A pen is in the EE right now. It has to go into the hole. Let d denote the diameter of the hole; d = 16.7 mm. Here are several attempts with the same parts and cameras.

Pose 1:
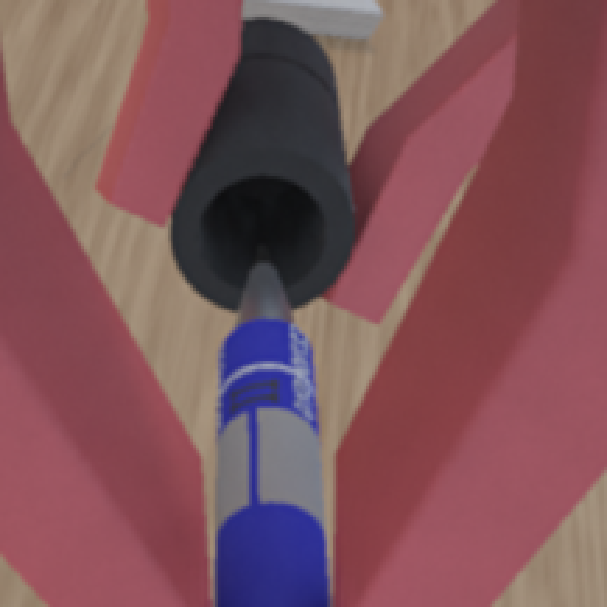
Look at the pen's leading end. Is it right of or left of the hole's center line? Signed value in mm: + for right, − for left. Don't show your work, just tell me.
0

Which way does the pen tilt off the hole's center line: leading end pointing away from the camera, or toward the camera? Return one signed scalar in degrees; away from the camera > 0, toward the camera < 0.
0

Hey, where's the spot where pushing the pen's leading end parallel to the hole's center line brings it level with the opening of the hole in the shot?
(262, 235)

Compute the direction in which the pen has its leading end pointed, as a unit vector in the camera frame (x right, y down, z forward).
[0.03, -0.67, 0.74]

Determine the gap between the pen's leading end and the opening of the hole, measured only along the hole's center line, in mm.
4

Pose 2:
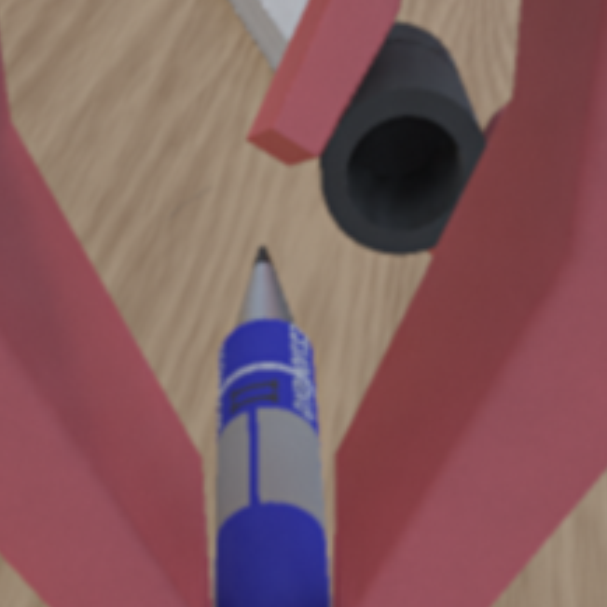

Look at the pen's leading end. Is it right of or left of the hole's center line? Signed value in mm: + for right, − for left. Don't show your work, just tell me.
-20

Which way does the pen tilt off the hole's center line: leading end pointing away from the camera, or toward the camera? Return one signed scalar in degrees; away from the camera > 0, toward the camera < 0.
-9

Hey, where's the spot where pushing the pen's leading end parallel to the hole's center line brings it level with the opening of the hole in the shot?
(266, 181)

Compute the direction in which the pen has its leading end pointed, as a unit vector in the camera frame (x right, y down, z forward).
[0.03, -0.67, 0.74]

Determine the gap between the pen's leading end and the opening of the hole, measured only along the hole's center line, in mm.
28

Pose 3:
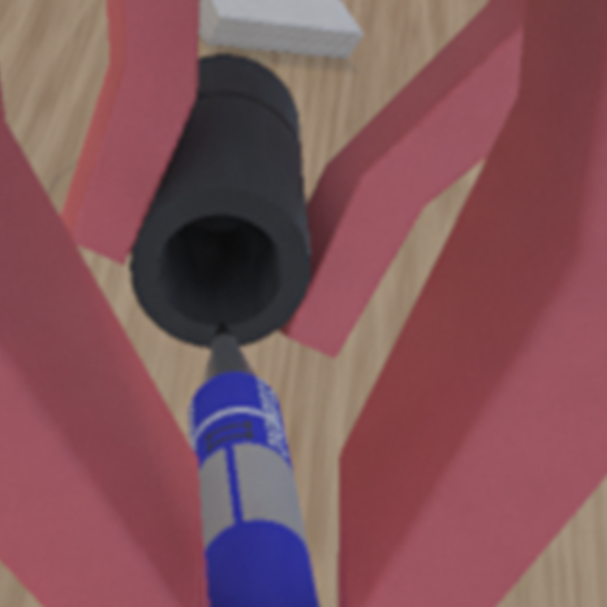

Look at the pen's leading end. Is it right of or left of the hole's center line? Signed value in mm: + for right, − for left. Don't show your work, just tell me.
0

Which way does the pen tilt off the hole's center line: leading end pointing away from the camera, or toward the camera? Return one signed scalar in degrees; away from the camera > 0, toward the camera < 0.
8

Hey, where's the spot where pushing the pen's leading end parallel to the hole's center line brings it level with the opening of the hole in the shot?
(221, 309)

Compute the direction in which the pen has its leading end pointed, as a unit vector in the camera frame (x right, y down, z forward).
[-0.03, -0.56, 0.83]

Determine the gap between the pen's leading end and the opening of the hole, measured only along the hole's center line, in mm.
4

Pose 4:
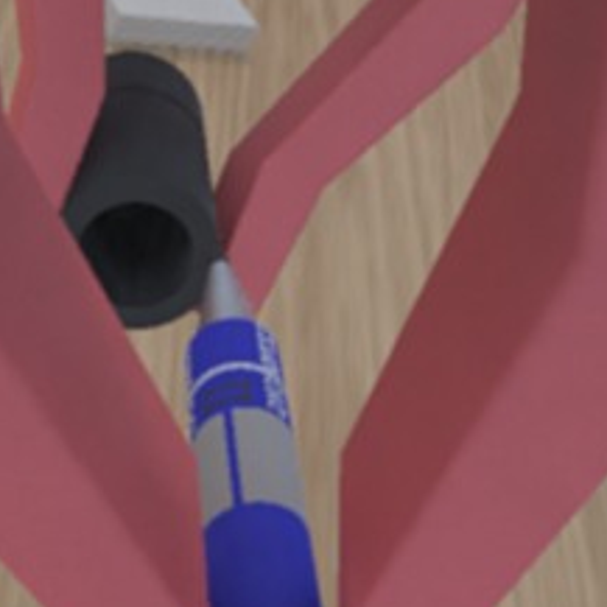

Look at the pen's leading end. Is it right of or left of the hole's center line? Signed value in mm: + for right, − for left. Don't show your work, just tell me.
11

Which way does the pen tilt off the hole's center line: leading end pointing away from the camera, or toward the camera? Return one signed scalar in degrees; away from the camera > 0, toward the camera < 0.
0

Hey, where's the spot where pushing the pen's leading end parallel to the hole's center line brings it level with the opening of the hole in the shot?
(210, 189)

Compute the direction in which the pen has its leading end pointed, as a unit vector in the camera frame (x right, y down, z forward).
[-0.04, -0.67, 0.74]

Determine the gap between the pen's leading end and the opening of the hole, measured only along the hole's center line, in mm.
16

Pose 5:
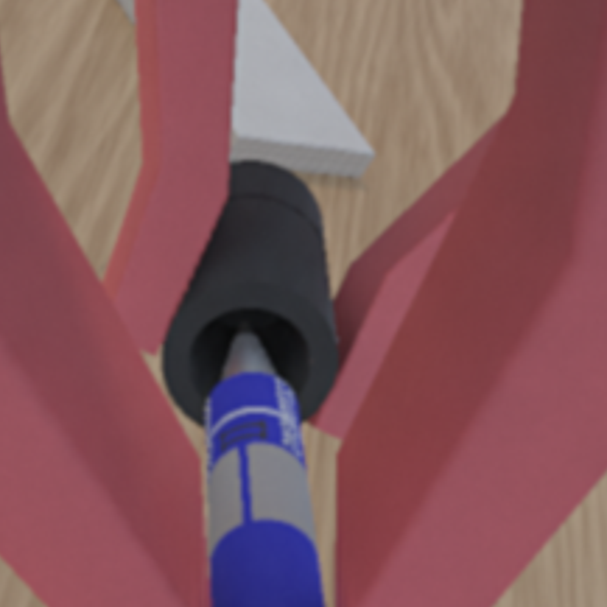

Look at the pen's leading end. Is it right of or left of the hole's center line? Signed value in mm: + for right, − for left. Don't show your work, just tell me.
-1

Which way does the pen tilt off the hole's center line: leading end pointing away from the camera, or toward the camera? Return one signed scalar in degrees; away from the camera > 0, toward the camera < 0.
3

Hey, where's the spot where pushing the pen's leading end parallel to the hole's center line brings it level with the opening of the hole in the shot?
(244, 324)

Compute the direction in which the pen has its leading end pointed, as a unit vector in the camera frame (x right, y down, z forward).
[0.01, -0.56, 0.83]

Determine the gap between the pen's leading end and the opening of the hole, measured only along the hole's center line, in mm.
0

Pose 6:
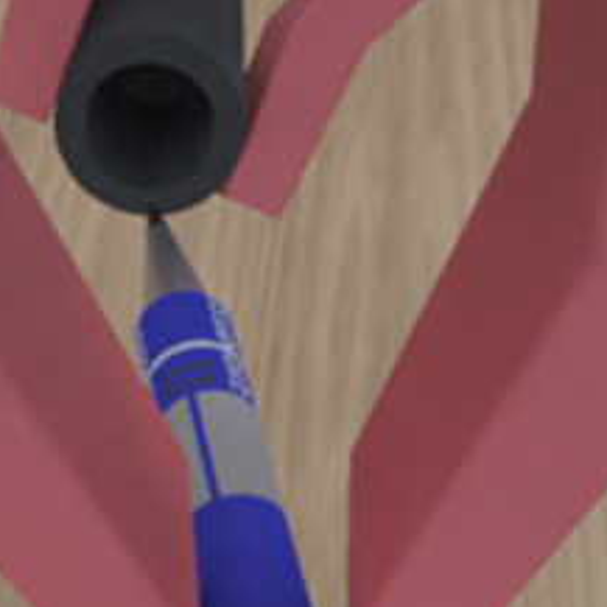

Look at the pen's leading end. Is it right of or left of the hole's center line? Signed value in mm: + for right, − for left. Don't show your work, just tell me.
1

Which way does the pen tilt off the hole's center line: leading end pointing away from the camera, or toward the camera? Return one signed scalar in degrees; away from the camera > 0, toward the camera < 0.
-4

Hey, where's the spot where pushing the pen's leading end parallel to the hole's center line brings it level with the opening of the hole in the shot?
(154, 179)

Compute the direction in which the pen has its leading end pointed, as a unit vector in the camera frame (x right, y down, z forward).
[-0.14, -0.72, 0.68]

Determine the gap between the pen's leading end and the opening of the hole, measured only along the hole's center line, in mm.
8

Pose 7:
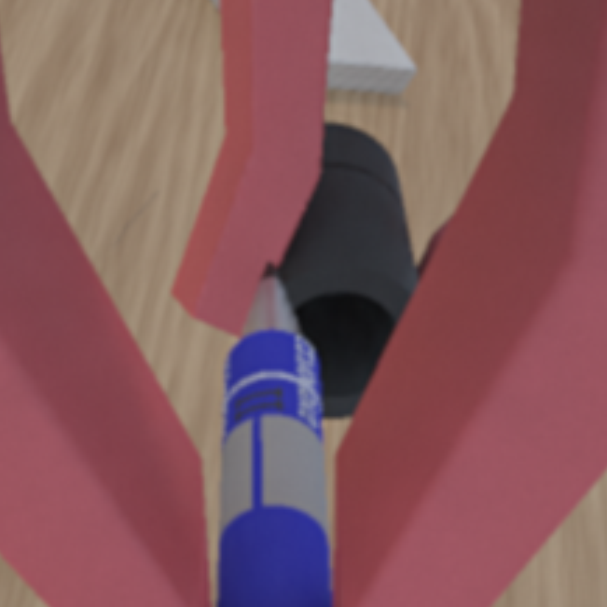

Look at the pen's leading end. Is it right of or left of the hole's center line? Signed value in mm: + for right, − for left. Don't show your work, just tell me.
-8

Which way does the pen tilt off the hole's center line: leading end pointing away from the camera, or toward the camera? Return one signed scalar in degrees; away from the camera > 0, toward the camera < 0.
2

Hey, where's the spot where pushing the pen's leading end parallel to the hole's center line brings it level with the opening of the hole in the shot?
(269, 264)

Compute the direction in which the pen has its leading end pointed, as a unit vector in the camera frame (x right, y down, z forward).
[0.05, -0.65, 0.76]

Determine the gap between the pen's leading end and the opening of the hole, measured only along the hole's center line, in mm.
0

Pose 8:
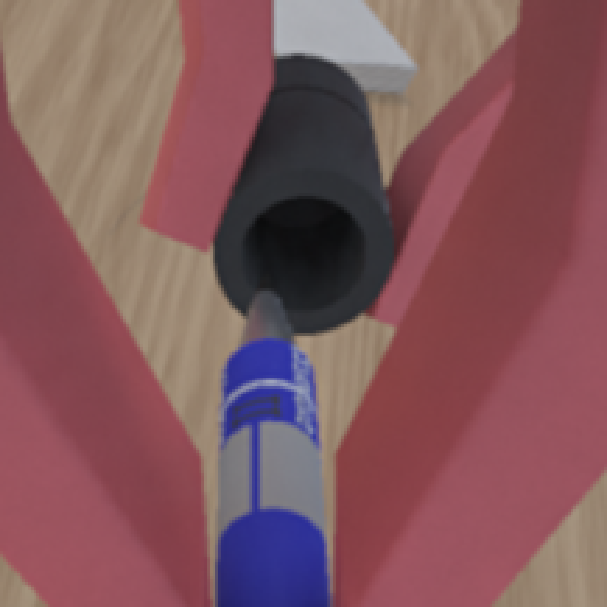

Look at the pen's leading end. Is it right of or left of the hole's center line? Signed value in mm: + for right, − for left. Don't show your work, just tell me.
-5

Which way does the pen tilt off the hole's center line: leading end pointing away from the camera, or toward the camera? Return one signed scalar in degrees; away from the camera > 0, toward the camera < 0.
0

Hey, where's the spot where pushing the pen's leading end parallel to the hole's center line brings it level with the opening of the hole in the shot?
(265, 258)

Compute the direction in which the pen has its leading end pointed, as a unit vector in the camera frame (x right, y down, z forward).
[0.04, -0.63, 0.78]

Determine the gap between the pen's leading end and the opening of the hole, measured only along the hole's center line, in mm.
6
